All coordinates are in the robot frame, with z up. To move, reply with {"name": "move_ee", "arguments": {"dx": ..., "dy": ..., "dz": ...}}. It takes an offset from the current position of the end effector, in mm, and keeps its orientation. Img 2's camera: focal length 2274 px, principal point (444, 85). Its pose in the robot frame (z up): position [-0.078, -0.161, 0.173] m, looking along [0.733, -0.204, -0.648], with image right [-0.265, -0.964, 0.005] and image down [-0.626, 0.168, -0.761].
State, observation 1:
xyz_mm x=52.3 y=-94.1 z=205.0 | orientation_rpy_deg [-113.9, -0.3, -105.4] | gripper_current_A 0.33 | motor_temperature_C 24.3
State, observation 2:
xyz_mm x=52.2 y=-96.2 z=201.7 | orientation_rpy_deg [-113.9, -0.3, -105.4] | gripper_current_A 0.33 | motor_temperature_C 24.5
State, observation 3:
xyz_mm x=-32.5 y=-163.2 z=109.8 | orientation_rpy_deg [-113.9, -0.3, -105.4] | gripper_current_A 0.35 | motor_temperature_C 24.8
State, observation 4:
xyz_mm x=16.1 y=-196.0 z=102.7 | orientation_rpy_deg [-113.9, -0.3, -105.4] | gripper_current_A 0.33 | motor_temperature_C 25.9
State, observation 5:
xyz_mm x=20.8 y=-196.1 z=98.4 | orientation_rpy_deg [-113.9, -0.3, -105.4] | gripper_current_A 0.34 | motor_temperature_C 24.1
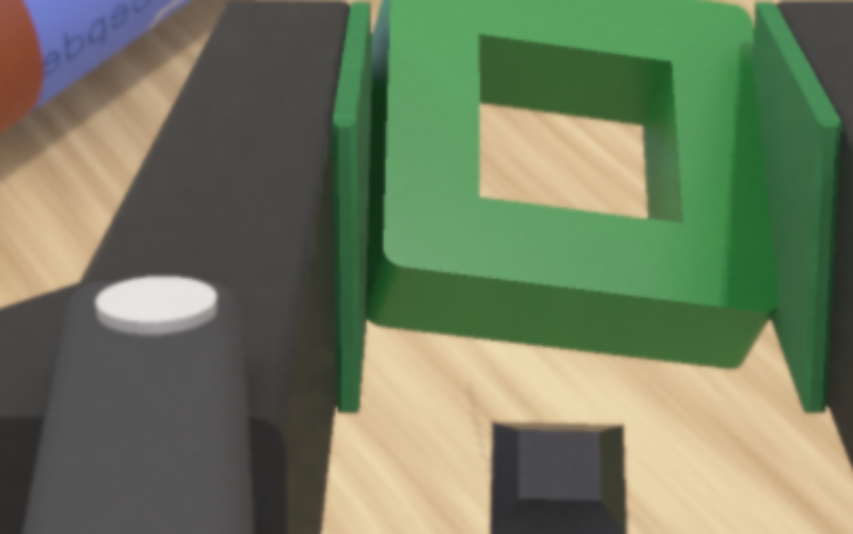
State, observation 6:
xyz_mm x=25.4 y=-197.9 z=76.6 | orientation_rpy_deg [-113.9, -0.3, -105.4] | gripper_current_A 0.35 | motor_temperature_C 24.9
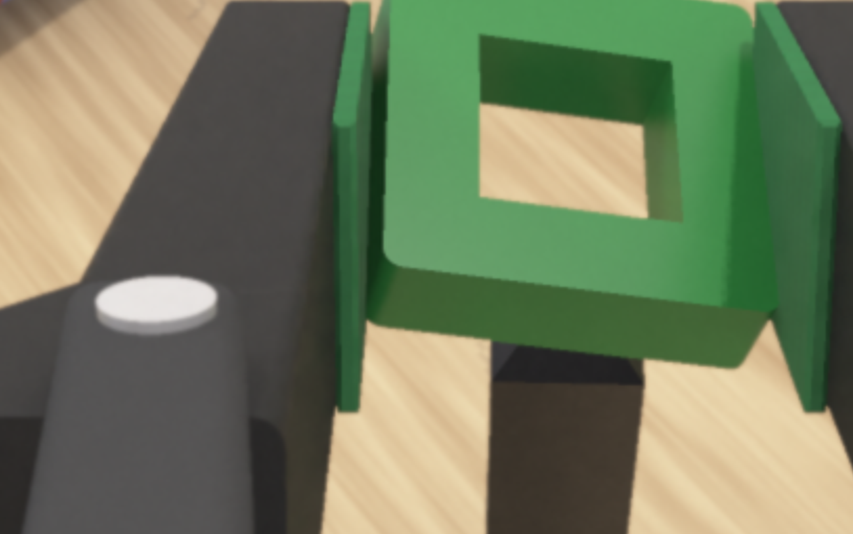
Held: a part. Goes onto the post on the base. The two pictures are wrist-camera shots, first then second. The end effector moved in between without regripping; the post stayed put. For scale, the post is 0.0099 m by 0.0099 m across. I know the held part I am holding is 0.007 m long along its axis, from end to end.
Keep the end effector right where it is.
{"name": "move_ee", "arguments": {"dx": 0.0, "dy": 0.0, "dz": 0.0}}
